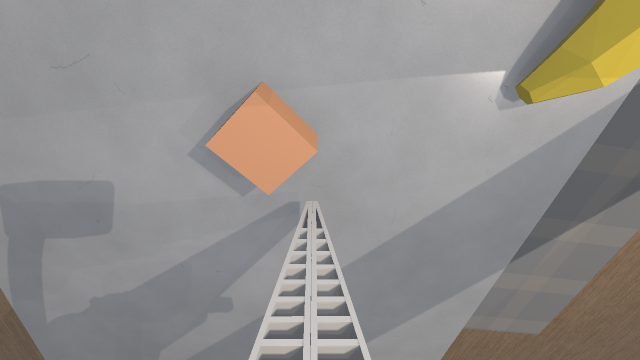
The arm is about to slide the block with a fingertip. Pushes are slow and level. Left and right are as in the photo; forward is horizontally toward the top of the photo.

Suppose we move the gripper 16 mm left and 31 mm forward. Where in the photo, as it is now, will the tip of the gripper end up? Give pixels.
(279, 164)

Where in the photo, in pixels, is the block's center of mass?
(265, 139)

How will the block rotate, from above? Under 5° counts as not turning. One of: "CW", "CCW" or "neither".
neither

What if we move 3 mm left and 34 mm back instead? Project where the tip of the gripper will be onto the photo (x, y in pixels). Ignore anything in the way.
(307, 256)
